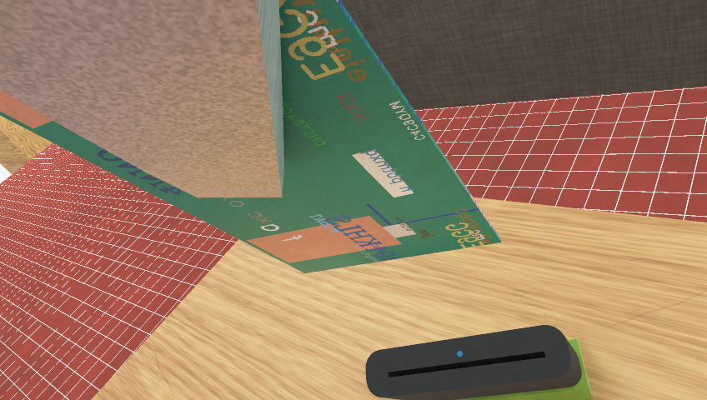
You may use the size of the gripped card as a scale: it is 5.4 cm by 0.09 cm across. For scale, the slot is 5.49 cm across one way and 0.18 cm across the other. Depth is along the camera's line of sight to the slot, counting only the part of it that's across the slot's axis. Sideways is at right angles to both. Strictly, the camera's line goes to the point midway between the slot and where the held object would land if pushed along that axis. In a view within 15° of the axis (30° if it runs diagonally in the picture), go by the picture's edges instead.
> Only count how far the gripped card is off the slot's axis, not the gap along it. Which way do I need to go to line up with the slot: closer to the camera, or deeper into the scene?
Closer to the camera.

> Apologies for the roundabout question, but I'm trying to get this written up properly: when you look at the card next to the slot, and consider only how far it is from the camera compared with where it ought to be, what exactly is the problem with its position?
It's too far from the camera

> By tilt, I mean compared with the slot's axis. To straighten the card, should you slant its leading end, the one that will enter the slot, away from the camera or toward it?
away

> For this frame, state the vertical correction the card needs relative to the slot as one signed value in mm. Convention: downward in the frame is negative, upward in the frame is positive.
-18 mm

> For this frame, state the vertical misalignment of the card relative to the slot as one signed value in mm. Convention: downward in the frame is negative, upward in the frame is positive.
+18 mm

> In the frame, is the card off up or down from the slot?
up

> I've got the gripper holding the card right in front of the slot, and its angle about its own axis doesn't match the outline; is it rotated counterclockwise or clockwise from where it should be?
It's rotated 4° clockwise from where it should be.

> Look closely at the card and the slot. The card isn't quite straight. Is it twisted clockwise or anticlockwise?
clockwise

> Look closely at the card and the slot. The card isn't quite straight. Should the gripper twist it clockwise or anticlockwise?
anticlockwise
